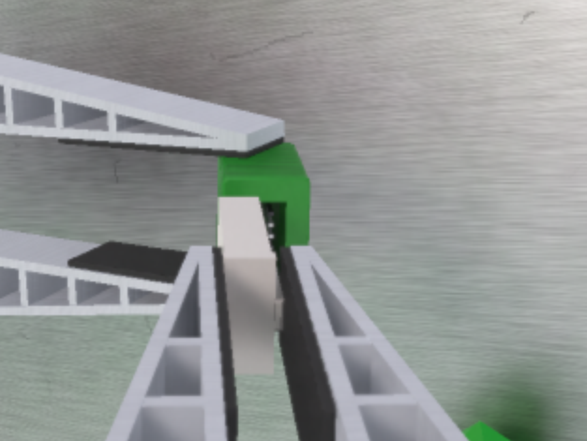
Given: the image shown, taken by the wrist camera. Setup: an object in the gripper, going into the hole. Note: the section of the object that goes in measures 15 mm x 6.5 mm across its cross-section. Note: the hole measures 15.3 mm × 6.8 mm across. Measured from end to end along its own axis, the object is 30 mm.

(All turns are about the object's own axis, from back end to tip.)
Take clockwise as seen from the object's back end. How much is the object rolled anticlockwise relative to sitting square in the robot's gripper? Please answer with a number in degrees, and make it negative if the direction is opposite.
0
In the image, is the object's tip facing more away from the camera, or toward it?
away
